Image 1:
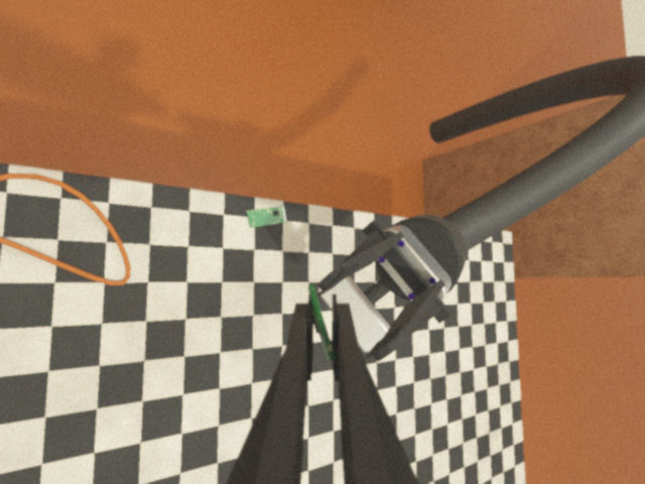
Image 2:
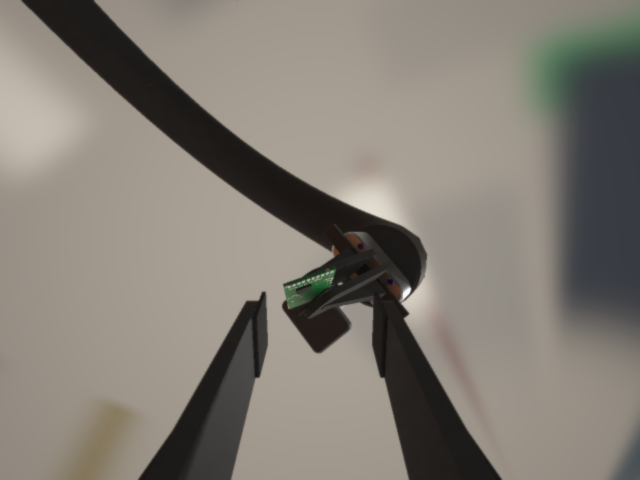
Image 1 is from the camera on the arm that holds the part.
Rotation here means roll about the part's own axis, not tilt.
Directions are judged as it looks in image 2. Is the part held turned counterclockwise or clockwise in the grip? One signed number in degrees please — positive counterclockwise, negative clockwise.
-17
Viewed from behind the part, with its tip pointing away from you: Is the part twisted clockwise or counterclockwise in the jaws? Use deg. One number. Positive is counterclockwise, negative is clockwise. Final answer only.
17
